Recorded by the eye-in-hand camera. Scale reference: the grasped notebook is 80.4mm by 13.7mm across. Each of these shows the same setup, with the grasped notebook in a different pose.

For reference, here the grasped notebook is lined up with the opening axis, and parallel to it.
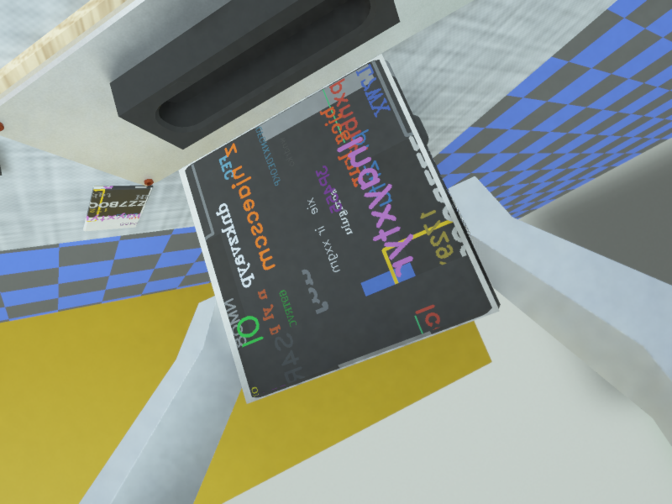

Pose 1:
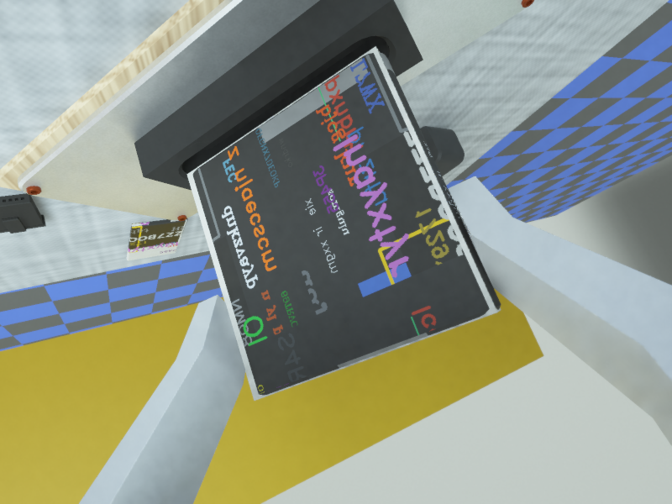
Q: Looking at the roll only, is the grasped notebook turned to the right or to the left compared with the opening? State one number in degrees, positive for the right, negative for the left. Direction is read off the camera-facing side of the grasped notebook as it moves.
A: 0
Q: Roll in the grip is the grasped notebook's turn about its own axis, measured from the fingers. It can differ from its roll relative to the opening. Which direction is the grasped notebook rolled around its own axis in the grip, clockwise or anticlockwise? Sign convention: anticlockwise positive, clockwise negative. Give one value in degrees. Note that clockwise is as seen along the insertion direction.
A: 7
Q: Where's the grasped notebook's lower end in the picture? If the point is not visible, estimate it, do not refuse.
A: (282, 122)

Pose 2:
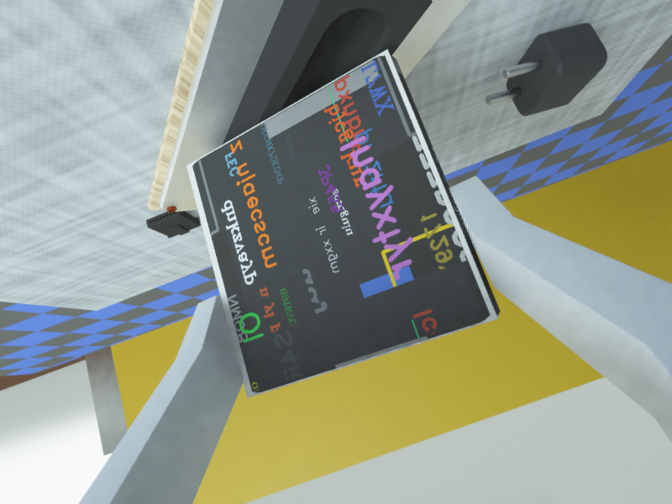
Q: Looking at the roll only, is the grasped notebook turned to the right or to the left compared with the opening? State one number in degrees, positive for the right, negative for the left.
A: 36
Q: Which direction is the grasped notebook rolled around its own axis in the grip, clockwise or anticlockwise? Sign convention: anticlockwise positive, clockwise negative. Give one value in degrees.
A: 4
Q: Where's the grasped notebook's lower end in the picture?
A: (287, 119)

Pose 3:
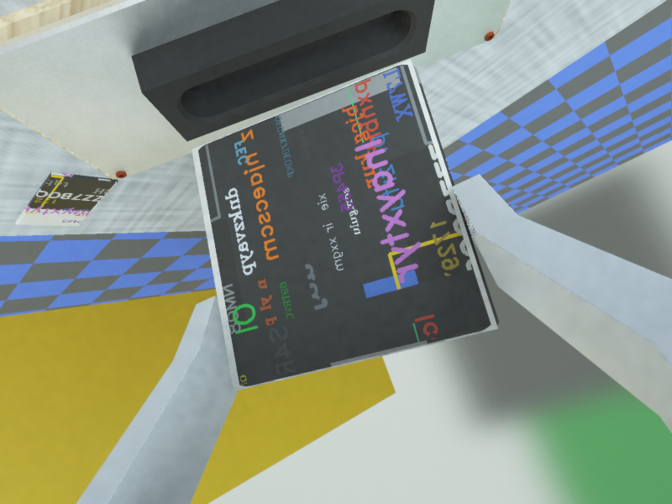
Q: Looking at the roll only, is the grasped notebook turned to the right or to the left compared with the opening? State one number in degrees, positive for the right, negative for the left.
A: -13
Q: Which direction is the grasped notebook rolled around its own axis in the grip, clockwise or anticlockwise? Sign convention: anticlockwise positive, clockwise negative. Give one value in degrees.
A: -3
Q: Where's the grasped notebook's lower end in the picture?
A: (301, 114)

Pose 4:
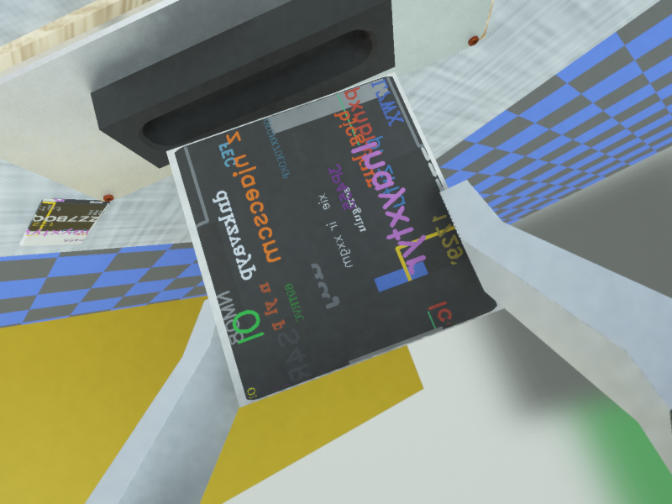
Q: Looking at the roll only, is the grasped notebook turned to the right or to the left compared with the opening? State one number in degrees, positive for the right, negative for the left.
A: 8
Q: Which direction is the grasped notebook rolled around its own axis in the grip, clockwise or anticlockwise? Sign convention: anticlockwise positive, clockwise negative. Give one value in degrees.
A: -18
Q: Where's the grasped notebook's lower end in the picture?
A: (286, 120)

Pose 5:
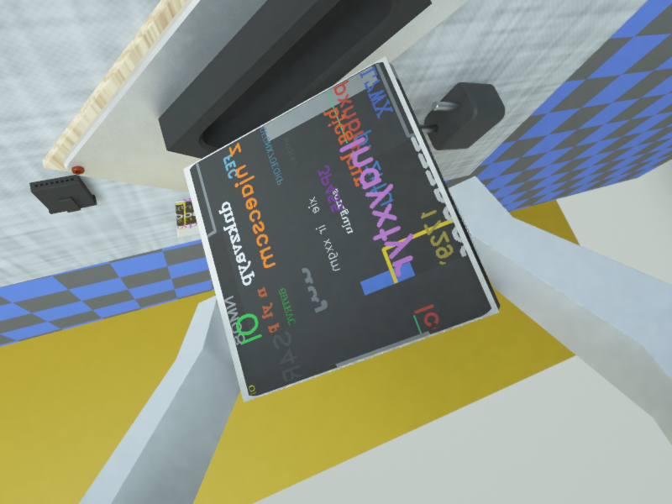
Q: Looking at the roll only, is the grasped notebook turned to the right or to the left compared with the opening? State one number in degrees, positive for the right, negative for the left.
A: 16
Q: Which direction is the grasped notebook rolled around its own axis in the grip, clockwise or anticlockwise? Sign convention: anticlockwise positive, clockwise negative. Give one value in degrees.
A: 0
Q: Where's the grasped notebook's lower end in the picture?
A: (286, 123)
